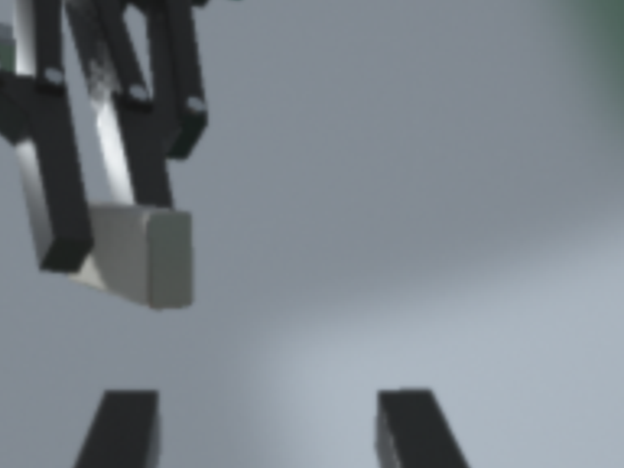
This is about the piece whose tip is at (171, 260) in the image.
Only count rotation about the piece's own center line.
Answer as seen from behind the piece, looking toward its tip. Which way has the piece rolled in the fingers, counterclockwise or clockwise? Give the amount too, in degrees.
10.0 deg clockwise

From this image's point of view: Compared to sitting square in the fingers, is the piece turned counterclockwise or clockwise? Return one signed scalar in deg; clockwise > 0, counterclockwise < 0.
-10.0

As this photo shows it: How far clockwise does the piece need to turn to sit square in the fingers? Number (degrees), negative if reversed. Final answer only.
10.0

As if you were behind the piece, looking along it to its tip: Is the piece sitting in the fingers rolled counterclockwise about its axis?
no
